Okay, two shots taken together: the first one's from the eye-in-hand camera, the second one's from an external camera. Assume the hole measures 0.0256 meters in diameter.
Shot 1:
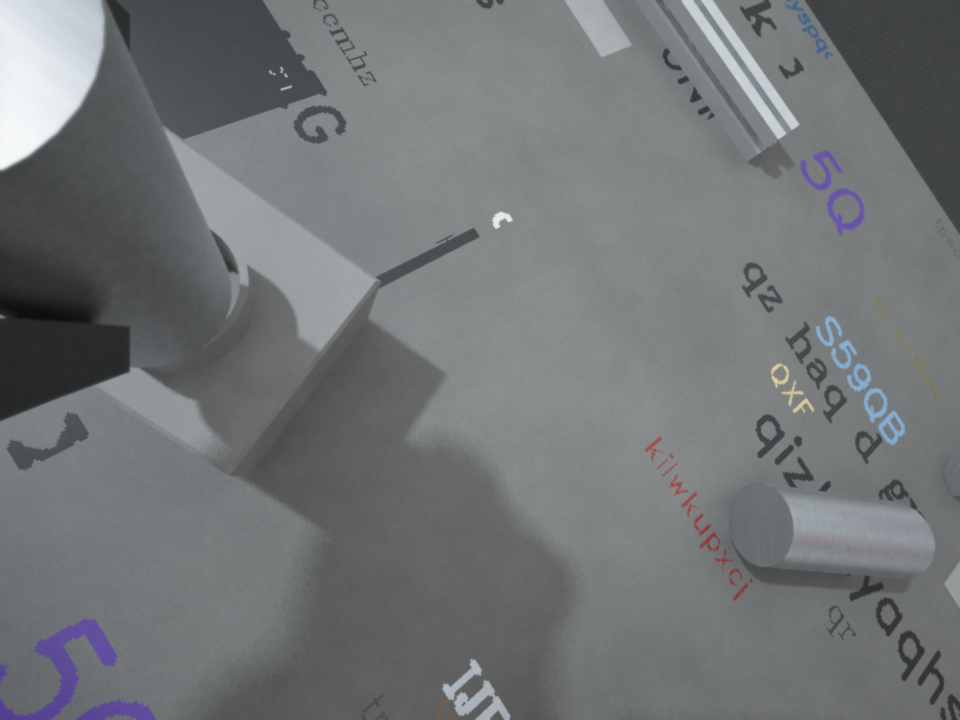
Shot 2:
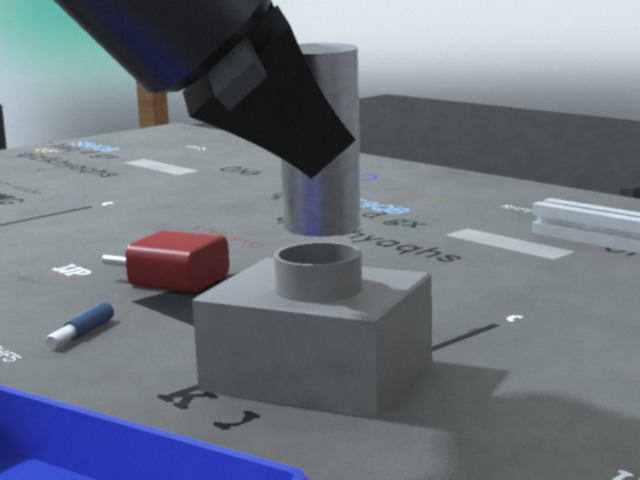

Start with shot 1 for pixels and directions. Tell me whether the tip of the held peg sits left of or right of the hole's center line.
Right
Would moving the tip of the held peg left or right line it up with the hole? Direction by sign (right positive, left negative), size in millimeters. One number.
-1.1
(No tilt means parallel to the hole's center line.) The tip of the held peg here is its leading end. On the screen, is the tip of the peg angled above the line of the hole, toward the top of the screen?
Yes
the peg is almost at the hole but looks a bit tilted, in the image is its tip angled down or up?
its tip is angled up.
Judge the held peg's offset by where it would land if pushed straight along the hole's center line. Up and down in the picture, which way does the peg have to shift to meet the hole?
Up
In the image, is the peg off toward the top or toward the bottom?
Bottom
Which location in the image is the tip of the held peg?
[145, 290]
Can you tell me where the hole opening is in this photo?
[161, 279]
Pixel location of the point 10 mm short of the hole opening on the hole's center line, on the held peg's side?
[144, 257]
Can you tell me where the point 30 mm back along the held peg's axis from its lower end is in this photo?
[57, 204]
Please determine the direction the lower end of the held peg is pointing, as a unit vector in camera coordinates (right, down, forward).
[-0.30, 0.17, 0.94]
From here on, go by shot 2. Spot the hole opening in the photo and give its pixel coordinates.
[317, 253]
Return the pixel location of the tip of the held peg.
[322, 225]
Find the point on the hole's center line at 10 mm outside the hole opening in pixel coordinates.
[316, 223]
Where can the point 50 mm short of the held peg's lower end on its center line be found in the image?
[317, 67]
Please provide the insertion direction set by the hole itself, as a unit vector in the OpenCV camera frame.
[0.03, 0.97, 0.26]
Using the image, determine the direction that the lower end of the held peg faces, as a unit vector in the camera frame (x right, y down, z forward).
[0.03, 0.95, 0.30]
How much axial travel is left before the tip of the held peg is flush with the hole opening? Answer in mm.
10.8 mm
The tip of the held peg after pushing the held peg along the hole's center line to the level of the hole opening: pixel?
[323, 257]
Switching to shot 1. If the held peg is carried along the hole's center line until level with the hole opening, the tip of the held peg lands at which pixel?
[163, 311]
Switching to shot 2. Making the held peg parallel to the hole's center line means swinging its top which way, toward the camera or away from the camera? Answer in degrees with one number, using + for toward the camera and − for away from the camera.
-2.7
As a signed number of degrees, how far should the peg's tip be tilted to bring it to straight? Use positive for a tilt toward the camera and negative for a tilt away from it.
+2.7°
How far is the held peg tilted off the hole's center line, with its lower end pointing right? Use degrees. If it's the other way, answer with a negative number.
-0.4
